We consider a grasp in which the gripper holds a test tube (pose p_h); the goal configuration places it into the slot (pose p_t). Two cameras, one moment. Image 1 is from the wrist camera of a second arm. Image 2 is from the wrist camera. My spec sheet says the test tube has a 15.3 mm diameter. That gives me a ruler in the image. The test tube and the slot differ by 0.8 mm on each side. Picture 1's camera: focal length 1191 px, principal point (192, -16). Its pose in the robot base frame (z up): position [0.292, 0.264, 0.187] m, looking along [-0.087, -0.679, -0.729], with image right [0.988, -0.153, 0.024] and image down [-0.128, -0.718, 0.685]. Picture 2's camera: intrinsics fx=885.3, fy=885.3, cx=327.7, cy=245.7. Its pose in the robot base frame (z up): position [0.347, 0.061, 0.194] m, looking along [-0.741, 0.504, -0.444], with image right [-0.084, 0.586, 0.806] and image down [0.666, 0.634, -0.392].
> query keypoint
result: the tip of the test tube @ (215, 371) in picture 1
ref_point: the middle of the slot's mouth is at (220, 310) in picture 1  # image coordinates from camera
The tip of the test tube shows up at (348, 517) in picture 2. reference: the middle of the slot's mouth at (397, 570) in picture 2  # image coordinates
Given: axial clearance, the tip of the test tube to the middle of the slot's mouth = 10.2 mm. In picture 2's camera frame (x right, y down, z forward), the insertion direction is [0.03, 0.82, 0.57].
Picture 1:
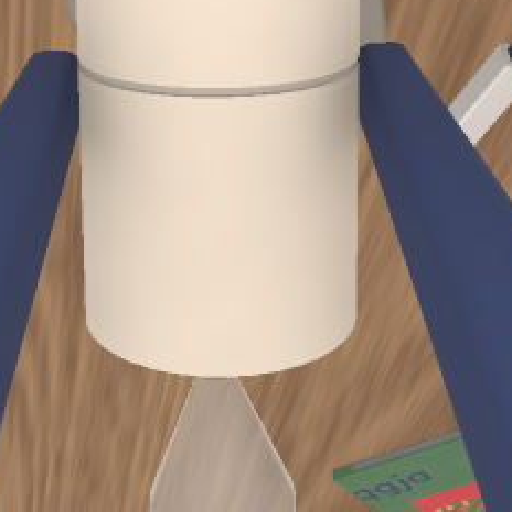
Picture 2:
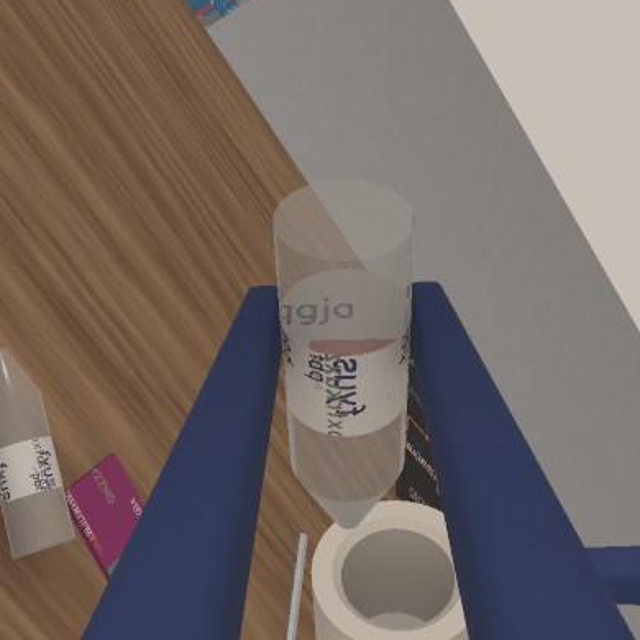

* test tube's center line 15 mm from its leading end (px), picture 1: (222, 503)
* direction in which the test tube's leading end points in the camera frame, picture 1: [-0.05, -0.99, -0.16]
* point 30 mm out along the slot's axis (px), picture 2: (400, 427)
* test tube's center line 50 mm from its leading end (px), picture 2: (344, 237)
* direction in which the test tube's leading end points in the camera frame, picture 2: [0.02, 0.80, 0.60]
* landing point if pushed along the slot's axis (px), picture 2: (349, 562)
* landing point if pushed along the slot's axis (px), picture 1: (214, 278)

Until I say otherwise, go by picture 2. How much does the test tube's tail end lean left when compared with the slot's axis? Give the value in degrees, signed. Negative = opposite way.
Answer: -0.6

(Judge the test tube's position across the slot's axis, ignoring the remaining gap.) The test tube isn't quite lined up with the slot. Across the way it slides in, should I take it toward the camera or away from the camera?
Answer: toward

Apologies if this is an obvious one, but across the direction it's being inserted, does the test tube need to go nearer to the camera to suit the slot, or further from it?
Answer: nearer

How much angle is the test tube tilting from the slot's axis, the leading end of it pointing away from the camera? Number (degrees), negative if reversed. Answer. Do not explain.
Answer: +2.4

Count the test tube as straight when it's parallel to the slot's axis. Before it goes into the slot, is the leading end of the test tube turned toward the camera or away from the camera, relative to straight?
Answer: away

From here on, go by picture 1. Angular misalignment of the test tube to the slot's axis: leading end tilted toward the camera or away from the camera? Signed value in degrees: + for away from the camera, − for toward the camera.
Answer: +0.8

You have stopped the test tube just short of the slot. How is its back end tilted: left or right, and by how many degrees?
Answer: Right, 2.3°

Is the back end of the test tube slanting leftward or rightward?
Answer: It slants rightward.
